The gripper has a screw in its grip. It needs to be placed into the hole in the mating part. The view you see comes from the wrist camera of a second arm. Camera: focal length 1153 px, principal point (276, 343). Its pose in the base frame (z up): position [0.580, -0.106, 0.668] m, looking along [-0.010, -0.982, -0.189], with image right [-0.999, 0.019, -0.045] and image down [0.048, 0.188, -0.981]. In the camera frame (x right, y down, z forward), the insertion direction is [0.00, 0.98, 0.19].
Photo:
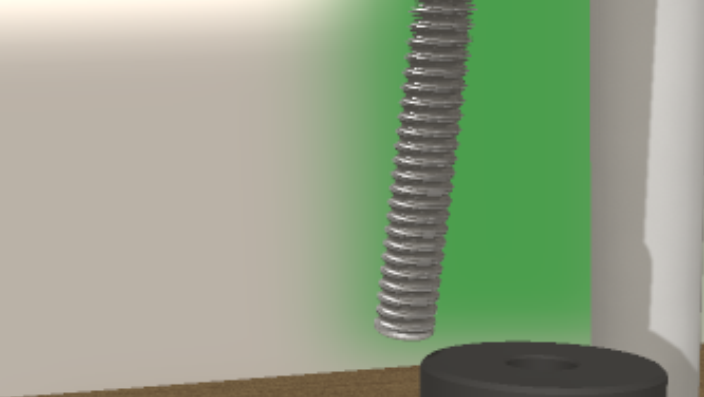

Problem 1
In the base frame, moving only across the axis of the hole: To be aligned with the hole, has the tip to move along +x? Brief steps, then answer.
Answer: Move right ≈ 10.9 mm, along [-0.98, 0.19, -0.05]
Move farther from the camera ≈ -0.1 mm, along [-0.19, -0.98, -0.01]
x: 10.9 × -0.98 + -0.1 × -0.19 = -10.7 mm
Answer: No
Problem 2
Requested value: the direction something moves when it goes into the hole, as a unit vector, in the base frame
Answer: [0.05, 0.00, -1.00]
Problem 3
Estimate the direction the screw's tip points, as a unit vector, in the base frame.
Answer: [0.12, -0.18, -0.98]
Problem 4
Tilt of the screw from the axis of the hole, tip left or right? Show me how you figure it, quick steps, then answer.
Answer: Tip at (403, 330)
20 mm back along its center line: (434, 78)
If it were straight, that would be at (409, 74)
The difference has a component of 27.6 px right
At about 13.37 px/mm, that's 27.6 / 13.37 = 2.1 mm
Its back end leans asin(2.1 / 20) = 6° that way, so its tip points left
Answer: Left
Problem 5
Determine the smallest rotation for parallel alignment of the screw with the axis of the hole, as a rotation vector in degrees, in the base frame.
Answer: [10, 4, 1]
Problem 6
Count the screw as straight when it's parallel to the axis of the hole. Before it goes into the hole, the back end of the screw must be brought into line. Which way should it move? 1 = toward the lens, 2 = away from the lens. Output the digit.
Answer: 2
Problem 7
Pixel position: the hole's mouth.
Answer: (541, 362)
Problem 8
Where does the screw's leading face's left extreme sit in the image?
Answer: (373, 327)
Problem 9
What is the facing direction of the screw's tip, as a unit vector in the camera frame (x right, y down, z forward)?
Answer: [-0.07, 0.93, 0.36]
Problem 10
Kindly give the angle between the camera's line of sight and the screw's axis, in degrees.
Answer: 70°
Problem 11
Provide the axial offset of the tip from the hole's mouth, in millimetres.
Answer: 2.2 mm
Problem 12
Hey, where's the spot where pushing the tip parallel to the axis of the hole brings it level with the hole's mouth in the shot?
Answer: (403, 357)
